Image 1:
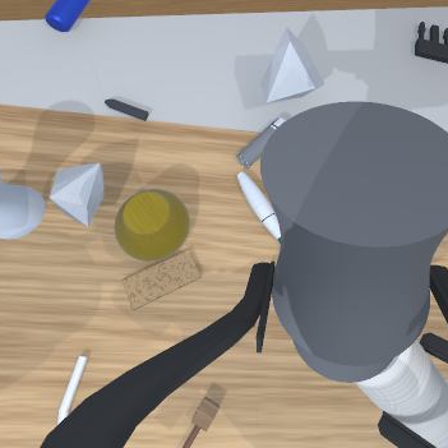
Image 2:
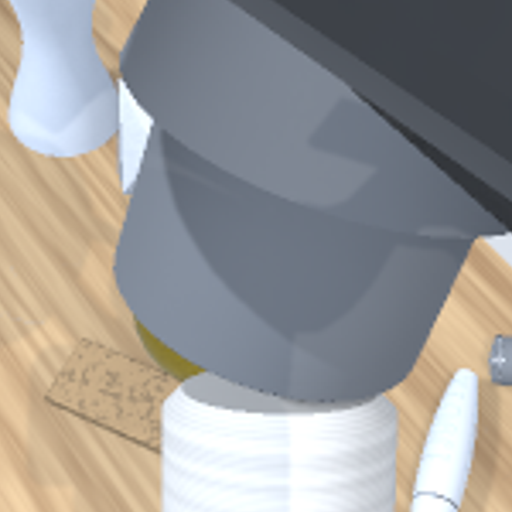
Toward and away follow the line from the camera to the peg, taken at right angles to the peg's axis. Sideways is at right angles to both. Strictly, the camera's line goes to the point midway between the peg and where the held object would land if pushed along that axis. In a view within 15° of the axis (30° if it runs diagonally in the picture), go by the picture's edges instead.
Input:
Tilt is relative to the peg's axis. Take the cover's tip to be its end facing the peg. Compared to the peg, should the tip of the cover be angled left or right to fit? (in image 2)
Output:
Right.
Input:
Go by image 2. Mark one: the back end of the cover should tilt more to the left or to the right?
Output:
left
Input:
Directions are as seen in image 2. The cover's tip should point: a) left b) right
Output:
b
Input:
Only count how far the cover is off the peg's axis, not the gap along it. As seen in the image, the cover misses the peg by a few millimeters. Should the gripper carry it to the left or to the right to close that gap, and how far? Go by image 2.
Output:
To the right, 1.5 mm
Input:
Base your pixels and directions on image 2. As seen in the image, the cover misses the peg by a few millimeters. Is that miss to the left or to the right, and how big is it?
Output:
To the left, 1.5 mm
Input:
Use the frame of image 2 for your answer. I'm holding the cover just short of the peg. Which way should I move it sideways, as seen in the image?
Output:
Right.
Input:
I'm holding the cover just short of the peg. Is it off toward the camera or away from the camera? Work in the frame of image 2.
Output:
It's off away from the camera.
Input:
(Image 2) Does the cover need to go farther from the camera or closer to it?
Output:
Closer to the camera, by 5.7 mm.
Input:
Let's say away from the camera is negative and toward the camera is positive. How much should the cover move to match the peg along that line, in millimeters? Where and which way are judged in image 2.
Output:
+5.7 mm
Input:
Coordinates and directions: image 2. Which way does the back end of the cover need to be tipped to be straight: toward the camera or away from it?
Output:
The back end needs to be tipped away from the camera.
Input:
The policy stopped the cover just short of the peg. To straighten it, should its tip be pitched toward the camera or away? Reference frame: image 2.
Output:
Its tip should be pitched toward the camera.
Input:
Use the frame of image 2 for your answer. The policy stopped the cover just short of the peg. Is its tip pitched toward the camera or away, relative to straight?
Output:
Its tip is pitched away from the camera.
